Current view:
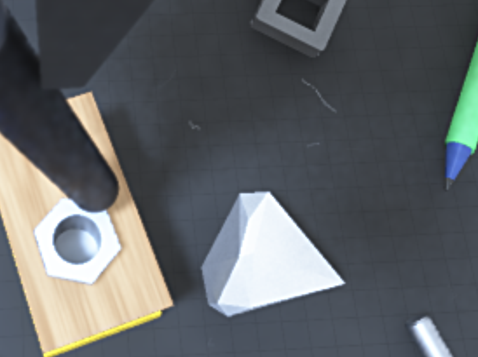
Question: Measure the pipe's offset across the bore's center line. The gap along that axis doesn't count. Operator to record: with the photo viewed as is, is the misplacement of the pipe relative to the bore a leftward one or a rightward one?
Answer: Rightward
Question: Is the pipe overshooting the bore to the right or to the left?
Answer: right
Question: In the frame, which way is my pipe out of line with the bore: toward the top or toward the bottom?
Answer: top
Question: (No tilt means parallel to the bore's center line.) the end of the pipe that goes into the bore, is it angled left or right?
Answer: right
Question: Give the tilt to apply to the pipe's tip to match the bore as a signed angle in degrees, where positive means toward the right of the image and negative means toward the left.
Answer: -13°
